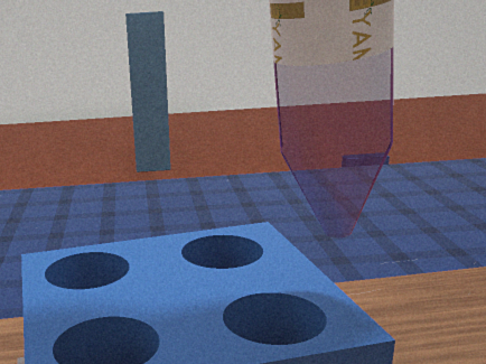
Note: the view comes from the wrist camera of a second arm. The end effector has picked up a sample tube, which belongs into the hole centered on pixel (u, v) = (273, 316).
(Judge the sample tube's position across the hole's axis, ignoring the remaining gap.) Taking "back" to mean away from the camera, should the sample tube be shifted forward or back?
forward
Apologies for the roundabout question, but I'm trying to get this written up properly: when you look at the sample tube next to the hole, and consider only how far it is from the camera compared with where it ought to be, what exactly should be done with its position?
Move it closer to the camera
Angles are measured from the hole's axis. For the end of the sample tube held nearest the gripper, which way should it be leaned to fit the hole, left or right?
right
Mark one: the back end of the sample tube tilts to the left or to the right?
left
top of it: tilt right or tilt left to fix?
right
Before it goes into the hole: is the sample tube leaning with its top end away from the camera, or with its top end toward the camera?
toward
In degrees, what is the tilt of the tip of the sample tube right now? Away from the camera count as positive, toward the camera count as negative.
+3°
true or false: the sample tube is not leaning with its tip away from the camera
false
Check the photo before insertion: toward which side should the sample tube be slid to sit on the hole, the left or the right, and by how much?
The left, 17 mm
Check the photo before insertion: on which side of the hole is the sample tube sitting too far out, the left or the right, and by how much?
The right, 17 mm
